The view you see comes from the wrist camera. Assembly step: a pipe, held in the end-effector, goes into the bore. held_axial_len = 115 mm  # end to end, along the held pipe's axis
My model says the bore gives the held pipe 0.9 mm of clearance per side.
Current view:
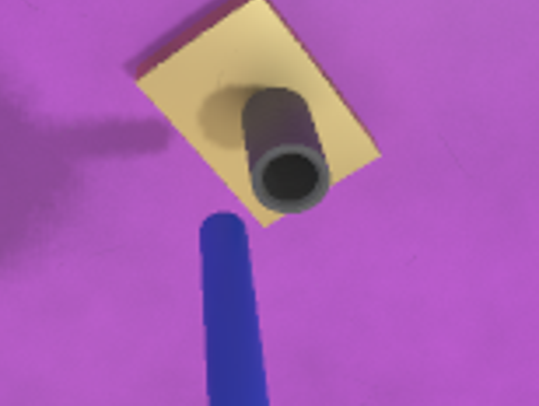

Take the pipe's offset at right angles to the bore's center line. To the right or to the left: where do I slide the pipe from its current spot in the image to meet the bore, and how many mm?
To the right, 16 mm

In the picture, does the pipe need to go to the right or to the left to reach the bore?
It needs to go to the right.

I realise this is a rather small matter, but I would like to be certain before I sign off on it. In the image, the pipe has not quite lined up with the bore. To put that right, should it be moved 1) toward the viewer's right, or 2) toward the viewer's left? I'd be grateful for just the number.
1

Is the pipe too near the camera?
No
